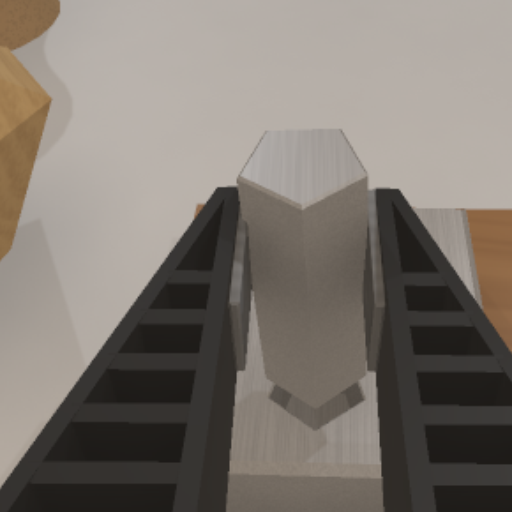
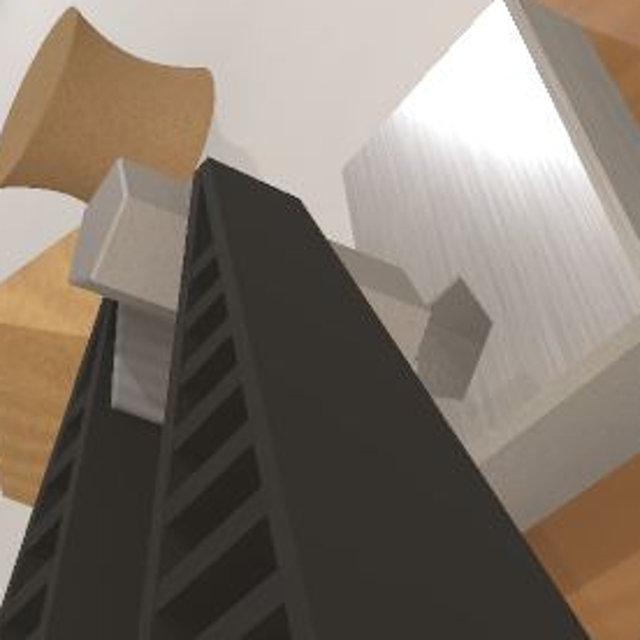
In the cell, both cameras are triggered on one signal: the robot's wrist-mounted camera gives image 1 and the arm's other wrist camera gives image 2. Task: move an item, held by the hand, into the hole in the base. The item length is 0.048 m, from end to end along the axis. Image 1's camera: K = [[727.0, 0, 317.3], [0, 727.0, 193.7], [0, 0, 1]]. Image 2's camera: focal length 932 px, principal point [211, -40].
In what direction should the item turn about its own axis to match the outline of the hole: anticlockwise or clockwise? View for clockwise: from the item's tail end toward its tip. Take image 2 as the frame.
clockwise
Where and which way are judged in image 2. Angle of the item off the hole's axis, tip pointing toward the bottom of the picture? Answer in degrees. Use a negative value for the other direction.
-1
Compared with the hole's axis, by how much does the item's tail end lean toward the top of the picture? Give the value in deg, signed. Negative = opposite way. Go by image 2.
-1
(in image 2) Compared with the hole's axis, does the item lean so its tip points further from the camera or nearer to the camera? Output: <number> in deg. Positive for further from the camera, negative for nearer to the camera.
-1
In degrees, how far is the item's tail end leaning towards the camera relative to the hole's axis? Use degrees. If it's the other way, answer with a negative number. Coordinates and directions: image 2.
-1
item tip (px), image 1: [315, 364]
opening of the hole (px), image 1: [317, 384]
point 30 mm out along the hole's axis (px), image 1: [315, 283]
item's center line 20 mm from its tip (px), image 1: [311, 293]
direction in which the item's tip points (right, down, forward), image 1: [0.04, 0.74, 0.67]
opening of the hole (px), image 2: [447, 340]
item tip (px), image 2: [393, 334]
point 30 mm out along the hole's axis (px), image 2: [282, 273]
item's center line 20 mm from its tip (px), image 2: [276, 290]
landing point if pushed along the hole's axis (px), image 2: [451, 357]
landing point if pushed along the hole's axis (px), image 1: [316, 397]
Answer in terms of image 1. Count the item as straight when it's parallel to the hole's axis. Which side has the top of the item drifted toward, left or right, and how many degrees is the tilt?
Left, 2°
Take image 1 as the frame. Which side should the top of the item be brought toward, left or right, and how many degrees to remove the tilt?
Right, 2°
